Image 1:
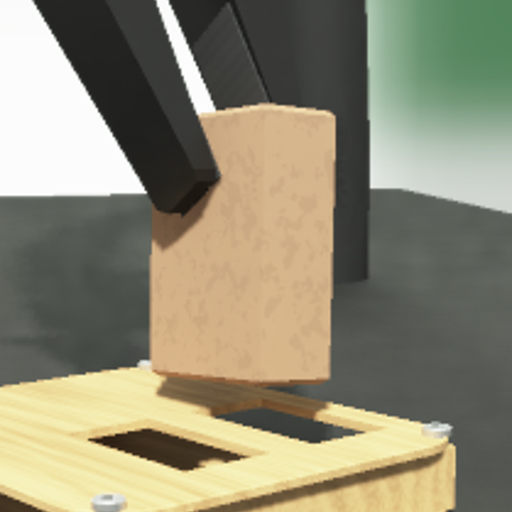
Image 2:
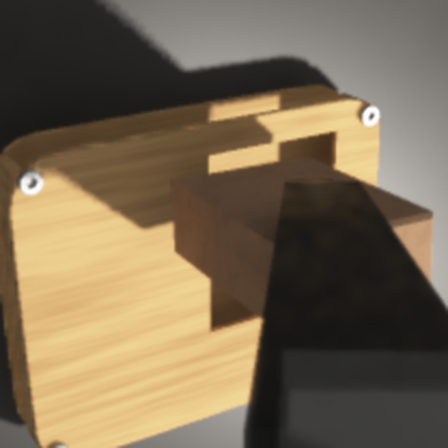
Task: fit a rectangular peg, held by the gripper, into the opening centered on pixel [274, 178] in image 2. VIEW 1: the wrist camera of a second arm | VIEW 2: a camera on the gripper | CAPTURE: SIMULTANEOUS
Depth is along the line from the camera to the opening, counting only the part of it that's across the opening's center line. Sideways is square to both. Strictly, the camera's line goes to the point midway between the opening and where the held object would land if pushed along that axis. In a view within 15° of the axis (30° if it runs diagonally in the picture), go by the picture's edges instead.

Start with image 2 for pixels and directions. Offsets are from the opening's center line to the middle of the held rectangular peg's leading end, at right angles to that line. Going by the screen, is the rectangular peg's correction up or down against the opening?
The correction is up on the screen.
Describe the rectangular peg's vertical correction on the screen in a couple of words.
Move it up
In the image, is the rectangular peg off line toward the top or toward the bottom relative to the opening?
Toward the bottom
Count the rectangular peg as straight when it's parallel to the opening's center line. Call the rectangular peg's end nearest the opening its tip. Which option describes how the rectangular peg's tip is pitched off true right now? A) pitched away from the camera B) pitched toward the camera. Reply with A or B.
A
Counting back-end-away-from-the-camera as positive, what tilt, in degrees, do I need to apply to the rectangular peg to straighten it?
7 degrees
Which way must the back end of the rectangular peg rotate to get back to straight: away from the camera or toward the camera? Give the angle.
Away from the camera, 7°
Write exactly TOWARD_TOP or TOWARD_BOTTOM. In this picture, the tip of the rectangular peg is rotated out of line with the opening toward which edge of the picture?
TOWARD_BOTTOM
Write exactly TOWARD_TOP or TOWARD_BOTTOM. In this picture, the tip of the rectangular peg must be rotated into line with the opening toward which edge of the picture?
TOWARD_TOP
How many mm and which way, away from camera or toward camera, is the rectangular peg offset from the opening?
11.3 mm toward the camera.
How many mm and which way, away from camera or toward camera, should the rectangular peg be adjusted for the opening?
11.3 mm away from the camera.
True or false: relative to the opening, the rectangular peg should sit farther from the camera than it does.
True
